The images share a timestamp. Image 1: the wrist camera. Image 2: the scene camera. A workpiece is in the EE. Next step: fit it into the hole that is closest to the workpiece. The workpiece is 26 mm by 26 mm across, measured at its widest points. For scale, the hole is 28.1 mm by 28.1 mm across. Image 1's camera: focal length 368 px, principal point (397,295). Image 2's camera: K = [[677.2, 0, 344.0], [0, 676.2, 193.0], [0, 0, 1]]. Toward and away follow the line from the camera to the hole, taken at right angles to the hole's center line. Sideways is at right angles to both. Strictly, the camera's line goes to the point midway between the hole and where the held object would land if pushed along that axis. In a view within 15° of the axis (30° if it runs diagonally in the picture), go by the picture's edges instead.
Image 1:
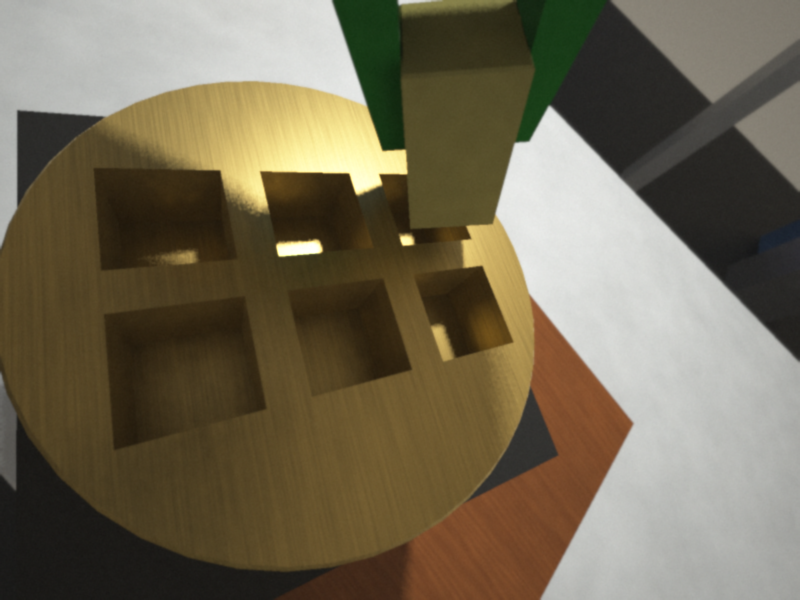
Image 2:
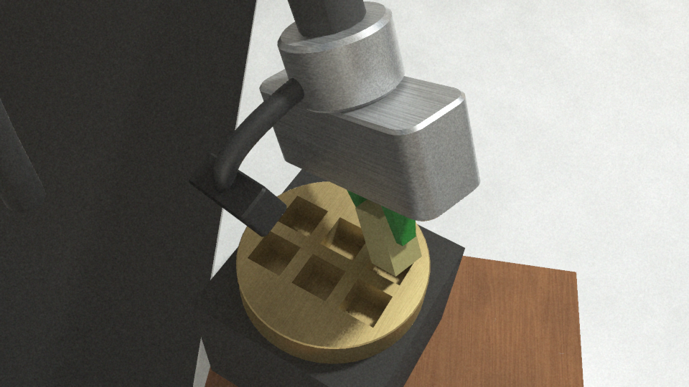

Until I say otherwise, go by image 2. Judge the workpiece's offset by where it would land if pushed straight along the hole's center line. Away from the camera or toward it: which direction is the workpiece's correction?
Away from the camera.

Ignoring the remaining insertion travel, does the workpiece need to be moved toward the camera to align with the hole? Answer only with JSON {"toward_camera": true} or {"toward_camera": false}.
{"toward_camera": false}

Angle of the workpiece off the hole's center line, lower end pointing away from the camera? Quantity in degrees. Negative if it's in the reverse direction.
-17.5

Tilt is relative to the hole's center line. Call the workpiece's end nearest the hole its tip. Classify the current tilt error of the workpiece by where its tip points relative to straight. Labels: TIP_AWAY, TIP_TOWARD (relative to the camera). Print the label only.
TIP_TOWARD

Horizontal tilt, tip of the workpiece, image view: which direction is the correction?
Left

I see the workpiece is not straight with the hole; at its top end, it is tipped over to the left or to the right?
It is tipped to the left.

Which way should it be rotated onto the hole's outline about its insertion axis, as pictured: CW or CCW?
CCW
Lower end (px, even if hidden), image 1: (448,195)
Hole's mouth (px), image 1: (425,207)
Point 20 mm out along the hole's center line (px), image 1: (455,167)
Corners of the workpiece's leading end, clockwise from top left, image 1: (409,169), (481,165), (490,224), (412,228)
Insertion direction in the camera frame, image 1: [-0.38, 0.39, 0.84]
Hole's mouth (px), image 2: (391,262)
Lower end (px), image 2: (396,260)
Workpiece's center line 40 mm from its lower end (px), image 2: (384,215)
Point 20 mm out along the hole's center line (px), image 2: (394,247)
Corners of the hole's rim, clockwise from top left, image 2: (384,239), (417,256), (399,285), (365,267)
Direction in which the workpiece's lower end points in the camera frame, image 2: [0.25, 0.81, 0.52]
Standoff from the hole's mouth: 8.0 mm
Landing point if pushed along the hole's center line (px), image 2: (395,265)
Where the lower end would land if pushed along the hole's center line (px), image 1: (436,209)

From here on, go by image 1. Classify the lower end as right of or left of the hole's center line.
Right

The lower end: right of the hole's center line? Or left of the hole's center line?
Right

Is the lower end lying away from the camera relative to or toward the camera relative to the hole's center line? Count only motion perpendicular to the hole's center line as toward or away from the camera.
Away

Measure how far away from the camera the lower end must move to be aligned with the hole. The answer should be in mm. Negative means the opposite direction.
-2.4
